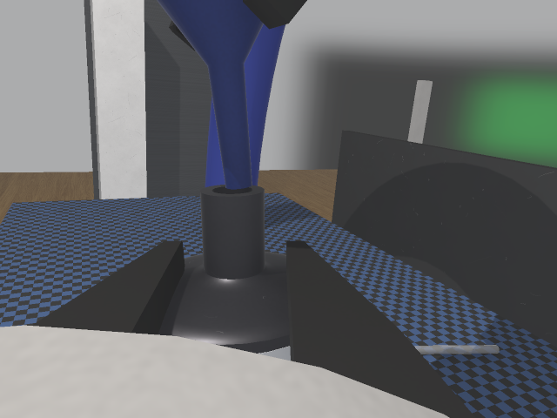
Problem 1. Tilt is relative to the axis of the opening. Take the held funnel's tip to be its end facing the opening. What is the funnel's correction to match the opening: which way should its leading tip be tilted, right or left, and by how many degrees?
Left, 5 degrees
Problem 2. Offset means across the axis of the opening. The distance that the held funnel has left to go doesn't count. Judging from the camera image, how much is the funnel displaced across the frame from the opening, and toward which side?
1.8 mm toward the right
